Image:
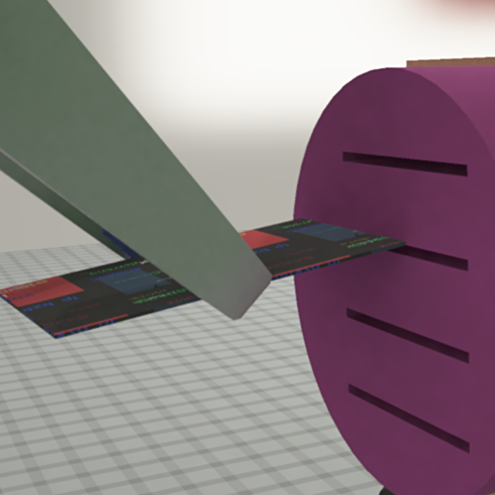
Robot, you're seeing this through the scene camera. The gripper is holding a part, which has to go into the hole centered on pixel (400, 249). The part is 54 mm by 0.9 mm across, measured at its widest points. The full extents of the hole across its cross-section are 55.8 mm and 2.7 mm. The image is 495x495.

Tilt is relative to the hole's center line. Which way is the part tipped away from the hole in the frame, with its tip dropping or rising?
rising

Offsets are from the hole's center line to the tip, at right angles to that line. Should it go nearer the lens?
Yes

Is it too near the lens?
No

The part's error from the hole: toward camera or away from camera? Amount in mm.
Away from camera, 23.4 mm.

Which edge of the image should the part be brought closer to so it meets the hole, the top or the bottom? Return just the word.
bottom

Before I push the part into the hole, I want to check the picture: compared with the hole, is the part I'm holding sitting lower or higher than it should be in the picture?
higher
